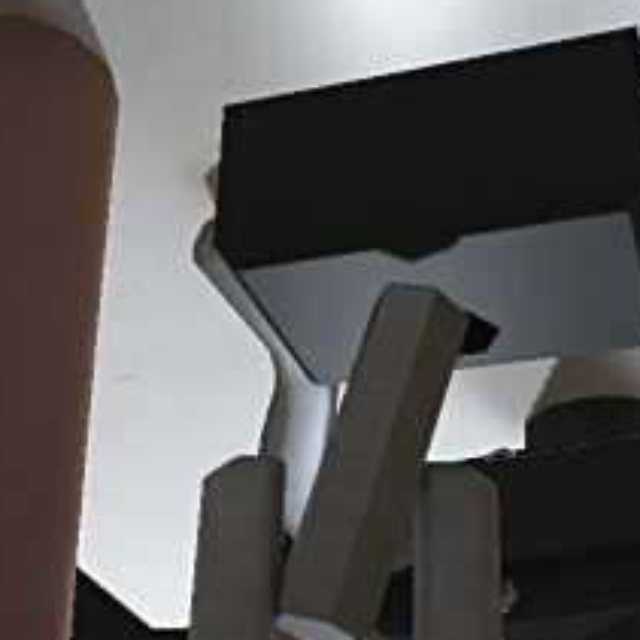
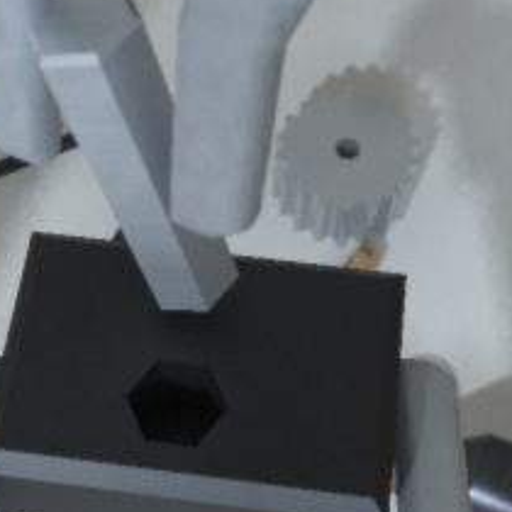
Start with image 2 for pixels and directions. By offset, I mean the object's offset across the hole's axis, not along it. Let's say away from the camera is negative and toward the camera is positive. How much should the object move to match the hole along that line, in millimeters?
+11 mm
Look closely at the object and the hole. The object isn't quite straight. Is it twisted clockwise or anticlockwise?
clockwise
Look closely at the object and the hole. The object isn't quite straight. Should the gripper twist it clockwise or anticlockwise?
anticlockwise
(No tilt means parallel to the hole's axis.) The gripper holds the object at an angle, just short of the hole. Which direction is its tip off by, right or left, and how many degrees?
Right, 14 degrees
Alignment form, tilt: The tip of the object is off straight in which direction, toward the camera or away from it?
The tip is off straight by 6° toward the camera.
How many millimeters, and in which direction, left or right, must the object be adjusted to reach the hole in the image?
2 mm, left
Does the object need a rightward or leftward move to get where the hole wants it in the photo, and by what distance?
Leftward, 2 mm
